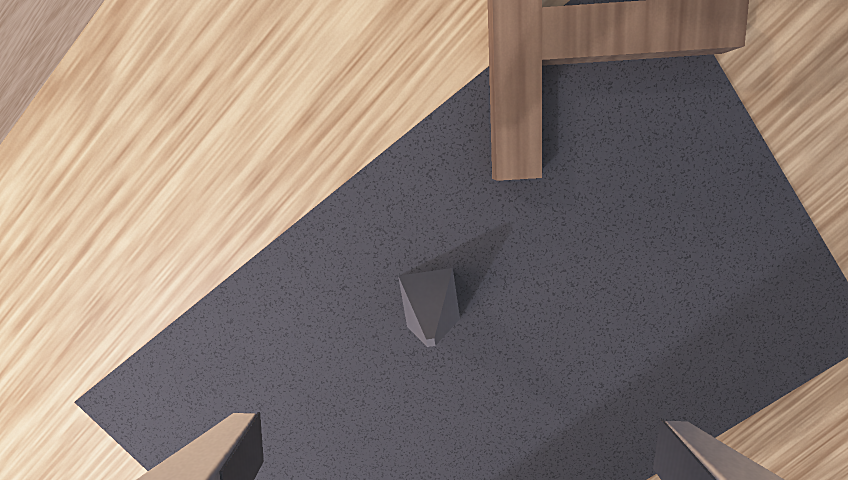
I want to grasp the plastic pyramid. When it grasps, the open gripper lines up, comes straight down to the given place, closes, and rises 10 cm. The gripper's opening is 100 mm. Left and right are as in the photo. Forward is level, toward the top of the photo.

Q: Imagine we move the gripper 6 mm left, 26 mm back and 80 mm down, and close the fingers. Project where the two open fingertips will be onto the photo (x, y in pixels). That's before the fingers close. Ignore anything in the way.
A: (321, 368) and (539, 372)

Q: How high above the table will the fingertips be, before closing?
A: 40 mm

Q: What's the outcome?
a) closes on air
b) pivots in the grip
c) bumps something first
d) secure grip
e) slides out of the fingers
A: a

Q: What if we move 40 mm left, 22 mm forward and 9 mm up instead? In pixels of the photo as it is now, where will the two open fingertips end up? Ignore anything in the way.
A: (56, 379) and (510, 387)

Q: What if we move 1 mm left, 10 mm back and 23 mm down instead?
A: (289, 413) and (607, 419)
